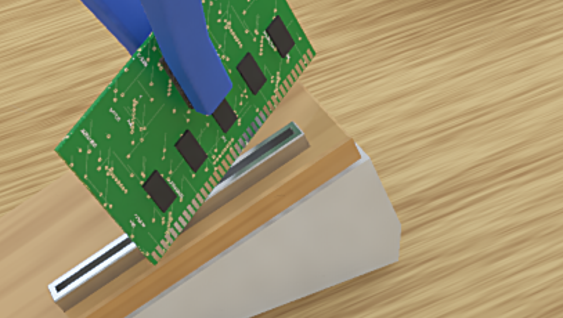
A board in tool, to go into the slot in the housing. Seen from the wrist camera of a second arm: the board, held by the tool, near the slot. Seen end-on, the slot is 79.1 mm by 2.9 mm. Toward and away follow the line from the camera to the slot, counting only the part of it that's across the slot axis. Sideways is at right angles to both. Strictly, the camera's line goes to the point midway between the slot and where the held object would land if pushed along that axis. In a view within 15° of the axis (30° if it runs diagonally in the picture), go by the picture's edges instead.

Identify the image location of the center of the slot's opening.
(173, 210)

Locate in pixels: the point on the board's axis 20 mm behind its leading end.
(204, 107)

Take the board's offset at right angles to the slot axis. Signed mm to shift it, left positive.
23 mm

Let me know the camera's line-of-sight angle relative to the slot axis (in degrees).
43°

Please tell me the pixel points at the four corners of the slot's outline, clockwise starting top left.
(55, 285), (288, 128), (293, 134), (58, 292)

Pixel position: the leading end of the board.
(237, 155)

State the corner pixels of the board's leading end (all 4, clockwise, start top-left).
(309, 57), (313, 58), (159, 261), (155, 259)

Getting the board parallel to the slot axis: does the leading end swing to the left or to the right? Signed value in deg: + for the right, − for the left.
-2

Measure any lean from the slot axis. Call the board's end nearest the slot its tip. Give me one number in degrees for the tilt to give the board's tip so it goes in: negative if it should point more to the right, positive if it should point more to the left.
+2°

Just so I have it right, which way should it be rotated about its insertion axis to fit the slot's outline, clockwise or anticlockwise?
Clockwise

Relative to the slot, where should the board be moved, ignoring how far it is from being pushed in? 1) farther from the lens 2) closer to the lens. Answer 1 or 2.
2

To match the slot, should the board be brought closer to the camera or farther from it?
Closer

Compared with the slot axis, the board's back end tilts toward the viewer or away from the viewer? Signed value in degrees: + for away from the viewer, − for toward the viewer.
5

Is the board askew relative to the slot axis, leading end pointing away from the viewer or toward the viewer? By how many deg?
toward, 5°

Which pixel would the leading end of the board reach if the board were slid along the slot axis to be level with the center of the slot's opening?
(240, 160)

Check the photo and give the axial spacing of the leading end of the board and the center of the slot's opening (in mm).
2 mm

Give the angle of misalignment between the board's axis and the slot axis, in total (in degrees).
6°
